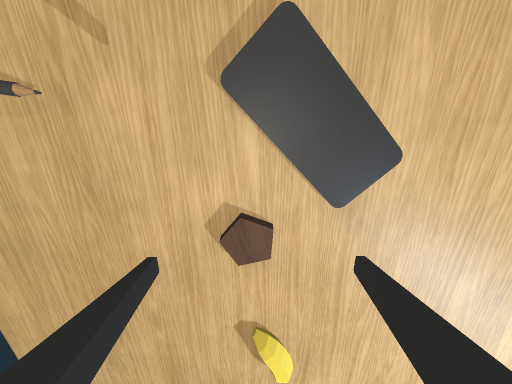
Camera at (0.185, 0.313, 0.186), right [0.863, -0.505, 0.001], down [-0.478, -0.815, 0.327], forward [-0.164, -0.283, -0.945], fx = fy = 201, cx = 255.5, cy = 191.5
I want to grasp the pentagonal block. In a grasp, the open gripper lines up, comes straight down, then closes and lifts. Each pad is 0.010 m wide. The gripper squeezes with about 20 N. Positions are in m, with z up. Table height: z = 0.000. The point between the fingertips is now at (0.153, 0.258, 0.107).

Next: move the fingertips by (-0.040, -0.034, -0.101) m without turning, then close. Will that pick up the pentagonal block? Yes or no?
Yes
